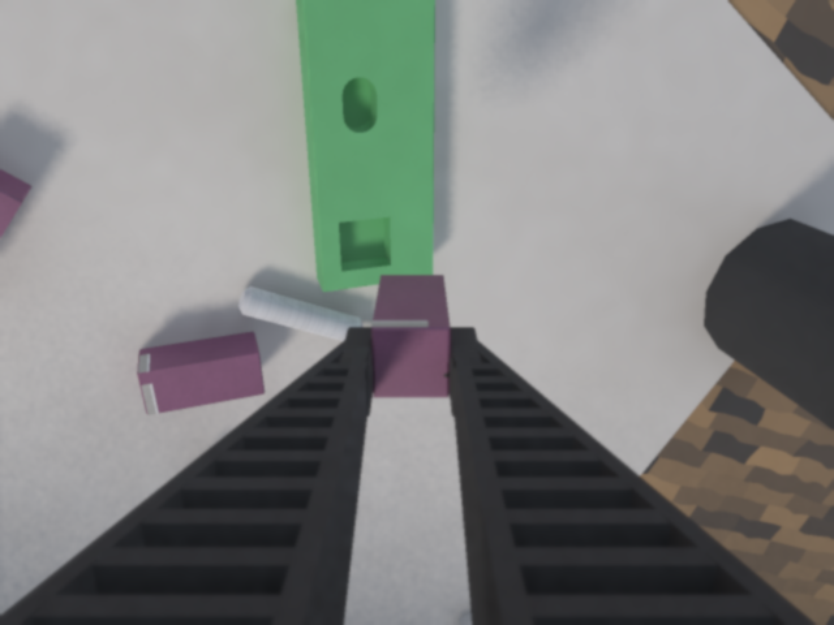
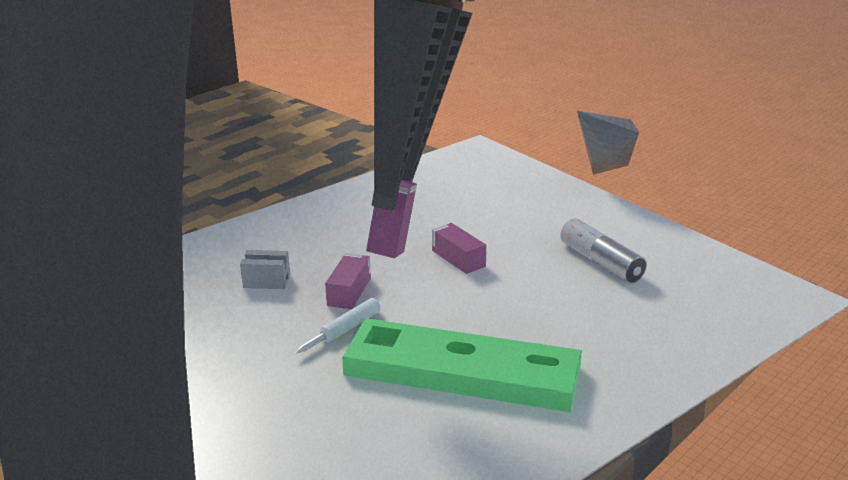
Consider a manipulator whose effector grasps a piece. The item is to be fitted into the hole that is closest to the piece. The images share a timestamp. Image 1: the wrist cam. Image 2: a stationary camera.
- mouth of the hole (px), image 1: (365,244)
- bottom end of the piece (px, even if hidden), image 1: (412,304)
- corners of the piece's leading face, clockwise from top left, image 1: (382,276), (441,276), (440,330), (383,330)
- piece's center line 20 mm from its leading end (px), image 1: (411,328)
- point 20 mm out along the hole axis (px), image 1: (379,264)
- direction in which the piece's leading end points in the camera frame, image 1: [0.00, -0.34, 0.94]
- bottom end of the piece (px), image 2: (385,252)
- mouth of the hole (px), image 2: (382,336)
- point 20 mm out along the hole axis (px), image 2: (381,309)
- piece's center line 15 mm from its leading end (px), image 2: (389,228)
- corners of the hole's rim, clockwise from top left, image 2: (372,325), (402,329), (392,347), (362,342)
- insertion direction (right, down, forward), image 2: [0.01, 0.87, 0.49]
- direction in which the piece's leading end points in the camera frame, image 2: [-0.19, 0.95, 0.23]
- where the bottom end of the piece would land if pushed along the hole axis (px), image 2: (388,336)
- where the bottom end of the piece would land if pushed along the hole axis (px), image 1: (362,236)
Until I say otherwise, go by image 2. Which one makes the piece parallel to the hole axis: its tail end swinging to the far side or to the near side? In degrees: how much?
near side, 14.8 deg
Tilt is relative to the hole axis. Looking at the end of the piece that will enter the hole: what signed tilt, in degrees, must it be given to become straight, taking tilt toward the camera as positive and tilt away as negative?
-14.8°
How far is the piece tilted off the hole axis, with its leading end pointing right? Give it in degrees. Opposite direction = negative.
-12.3
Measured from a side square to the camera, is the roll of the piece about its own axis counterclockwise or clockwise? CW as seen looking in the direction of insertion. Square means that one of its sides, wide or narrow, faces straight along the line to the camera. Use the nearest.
clockwise
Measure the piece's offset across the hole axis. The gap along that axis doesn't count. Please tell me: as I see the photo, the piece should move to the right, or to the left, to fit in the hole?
To the left
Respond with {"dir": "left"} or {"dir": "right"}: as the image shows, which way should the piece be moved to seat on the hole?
{"dir": "left"}
